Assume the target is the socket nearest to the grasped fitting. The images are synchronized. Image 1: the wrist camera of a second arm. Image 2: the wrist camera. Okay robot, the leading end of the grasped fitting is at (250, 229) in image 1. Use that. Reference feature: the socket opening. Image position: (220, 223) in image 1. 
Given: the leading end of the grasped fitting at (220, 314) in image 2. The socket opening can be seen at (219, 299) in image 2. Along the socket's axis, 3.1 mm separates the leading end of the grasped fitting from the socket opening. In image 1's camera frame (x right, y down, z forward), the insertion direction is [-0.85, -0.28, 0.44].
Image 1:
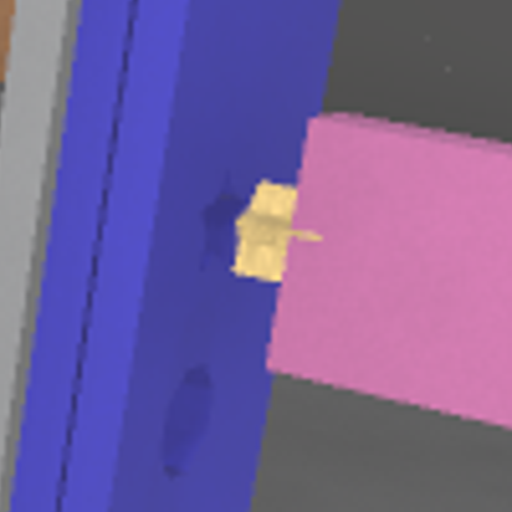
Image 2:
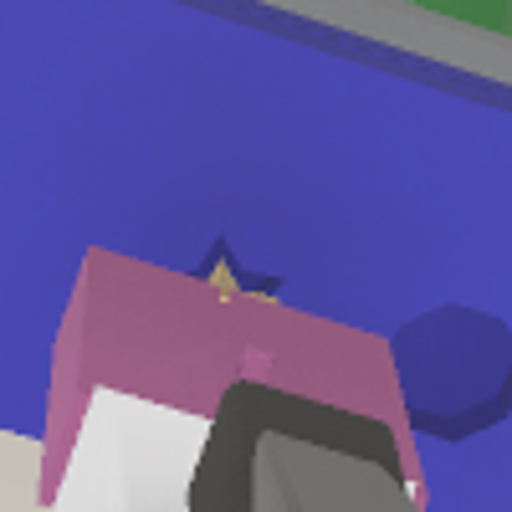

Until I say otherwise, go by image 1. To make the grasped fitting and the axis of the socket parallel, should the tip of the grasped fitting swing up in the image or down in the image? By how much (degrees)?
0°

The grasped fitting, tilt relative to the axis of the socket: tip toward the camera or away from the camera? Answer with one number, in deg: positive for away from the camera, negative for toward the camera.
0

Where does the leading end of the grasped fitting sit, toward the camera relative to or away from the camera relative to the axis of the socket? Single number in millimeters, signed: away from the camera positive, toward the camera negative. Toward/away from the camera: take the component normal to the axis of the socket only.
0.0
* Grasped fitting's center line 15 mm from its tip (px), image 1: (404, 262)
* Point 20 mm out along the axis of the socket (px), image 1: (425, 267)
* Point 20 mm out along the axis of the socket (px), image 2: (226, 404)
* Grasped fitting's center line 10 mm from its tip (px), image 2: (224, 365)
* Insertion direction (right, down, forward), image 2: [-0.06, -0.25, 0.97]
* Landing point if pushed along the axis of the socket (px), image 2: (219, 299)
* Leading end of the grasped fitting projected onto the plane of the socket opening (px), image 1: (220, 223)

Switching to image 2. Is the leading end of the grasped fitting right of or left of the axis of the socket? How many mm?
0.0 mm
